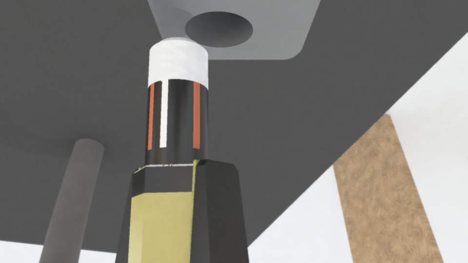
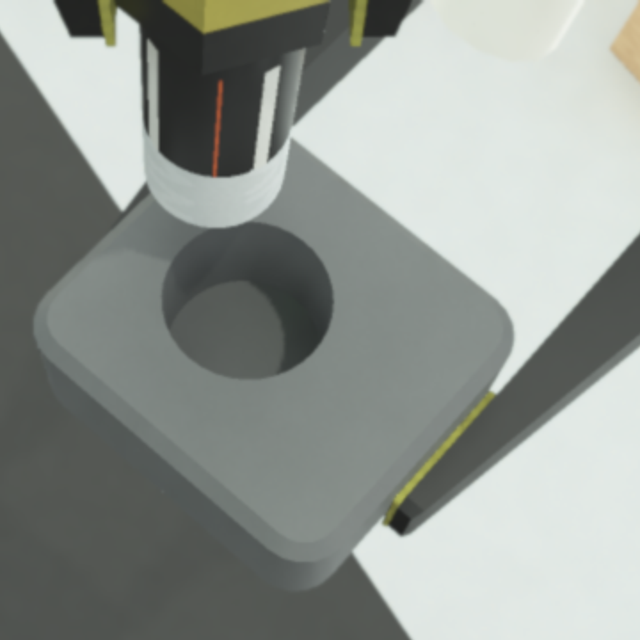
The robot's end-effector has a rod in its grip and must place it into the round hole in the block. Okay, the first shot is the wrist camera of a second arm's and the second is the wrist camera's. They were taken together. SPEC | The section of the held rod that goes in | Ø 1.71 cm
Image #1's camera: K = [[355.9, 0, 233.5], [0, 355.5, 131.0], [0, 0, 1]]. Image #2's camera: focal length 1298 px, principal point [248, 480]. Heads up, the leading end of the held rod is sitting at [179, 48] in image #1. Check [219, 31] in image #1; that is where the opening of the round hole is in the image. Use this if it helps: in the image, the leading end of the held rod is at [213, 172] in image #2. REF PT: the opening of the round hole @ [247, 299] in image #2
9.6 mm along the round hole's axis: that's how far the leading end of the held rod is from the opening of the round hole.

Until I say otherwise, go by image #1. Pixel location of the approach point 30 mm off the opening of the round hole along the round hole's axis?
[218, 120]
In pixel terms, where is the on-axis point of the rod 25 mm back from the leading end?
[177, 129]
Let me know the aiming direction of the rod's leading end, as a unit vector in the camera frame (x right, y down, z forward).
[-0.02, -0.96, 0.27]
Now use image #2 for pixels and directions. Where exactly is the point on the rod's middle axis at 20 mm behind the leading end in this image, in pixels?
[220, 76]
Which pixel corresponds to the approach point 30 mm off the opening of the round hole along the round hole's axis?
[256, 178]
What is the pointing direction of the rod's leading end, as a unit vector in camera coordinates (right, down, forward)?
[-0.06, 0.29, 0.96]
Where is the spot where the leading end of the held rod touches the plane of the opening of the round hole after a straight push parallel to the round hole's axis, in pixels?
[213, 210]
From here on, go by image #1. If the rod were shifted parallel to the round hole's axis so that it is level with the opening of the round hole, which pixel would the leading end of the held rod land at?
[180, 20]
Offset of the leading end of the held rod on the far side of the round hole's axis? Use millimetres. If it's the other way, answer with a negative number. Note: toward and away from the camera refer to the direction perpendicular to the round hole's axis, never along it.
-5.1
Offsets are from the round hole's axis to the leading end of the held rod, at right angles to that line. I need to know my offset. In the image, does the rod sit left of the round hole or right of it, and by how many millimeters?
Left of it, 12.1 mm
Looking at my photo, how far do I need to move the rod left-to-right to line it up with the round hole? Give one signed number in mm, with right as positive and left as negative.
+12.1 mm
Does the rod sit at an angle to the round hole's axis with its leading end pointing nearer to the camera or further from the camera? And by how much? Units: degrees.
1.3 degrees further
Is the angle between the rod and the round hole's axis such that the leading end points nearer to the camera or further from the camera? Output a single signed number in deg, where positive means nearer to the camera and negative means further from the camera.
-1.3
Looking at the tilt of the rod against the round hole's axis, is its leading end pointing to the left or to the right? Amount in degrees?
1.2 degrees left
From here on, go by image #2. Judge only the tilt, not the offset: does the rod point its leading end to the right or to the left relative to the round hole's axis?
left
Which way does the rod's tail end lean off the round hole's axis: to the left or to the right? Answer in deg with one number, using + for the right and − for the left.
1.7
